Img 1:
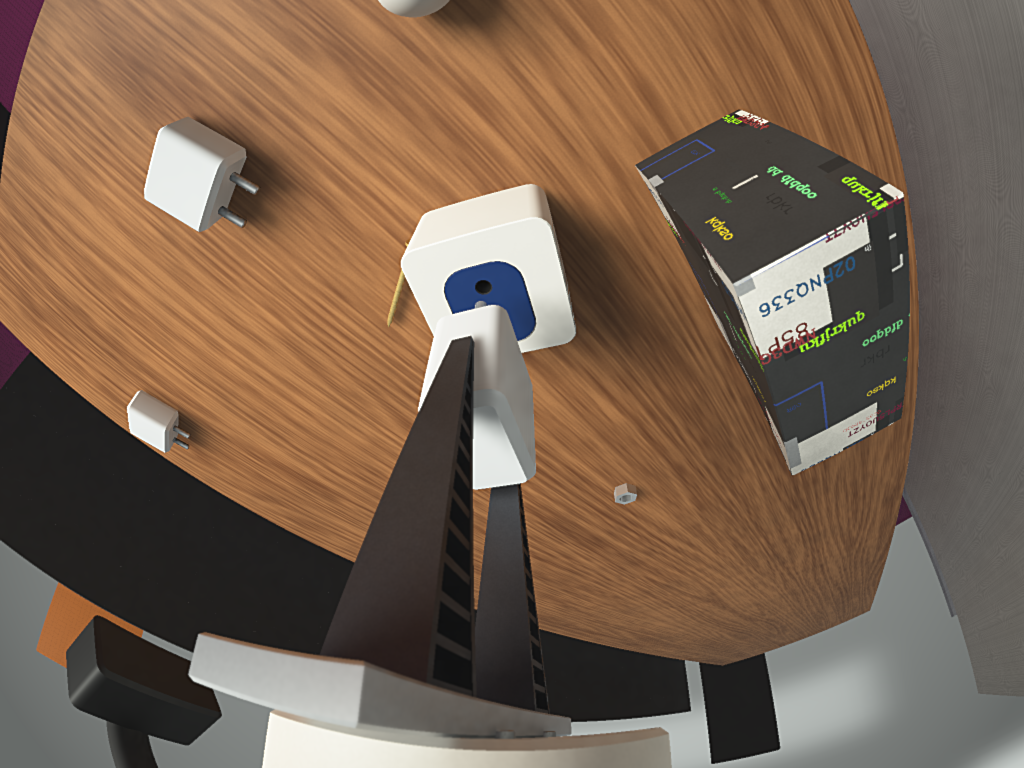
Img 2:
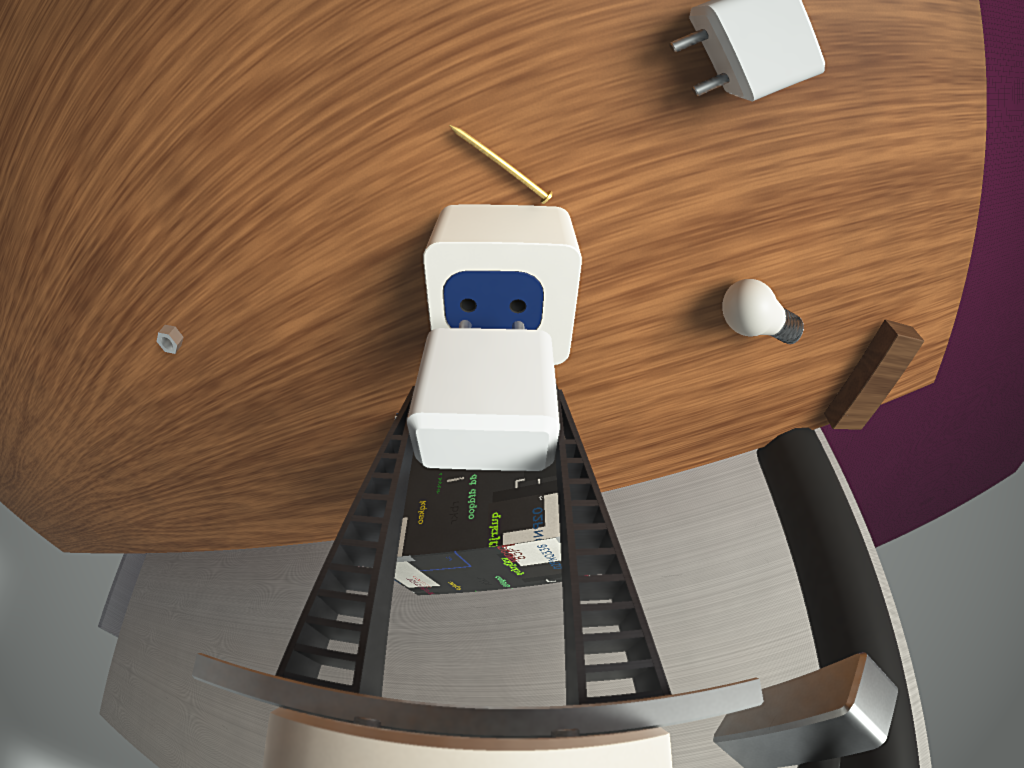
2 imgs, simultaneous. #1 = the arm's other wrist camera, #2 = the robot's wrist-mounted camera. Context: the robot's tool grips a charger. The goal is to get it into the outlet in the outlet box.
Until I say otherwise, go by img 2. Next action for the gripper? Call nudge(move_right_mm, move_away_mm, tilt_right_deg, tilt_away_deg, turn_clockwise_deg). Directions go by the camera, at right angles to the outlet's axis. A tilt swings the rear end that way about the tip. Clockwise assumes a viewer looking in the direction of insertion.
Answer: nudge(0.0, 0.0, 0, 0, 0)
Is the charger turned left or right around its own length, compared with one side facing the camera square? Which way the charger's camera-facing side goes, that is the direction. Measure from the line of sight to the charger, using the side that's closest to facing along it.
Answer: Left
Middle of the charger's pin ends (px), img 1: (489, 326)
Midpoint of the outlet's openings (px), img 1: (491, 307)
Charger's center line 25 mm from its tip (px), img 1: (486, 372)
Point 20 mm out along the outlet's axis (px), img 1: (488, 339)
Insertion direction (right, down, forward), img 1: [0.01, -0.69, 0.72]
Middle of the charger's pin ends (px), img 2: (491, 324)
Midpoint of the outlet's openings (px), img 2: (493, 305)
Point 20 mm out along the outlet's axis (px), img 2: (490, 337)
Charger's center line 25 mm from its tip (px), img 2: (488, 371)
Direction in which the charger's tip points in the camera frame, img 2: [0.01, -0.69, 0.72]
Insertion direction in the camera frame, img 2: [0.01, -0.69, 0.72]
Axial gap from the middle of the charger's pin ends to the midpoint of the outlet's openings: 12.3 mm
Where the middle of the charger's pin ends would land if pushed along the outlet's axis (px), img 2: (493, 305)
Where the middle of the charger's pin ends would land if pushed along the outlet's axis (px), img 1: (490, 307)
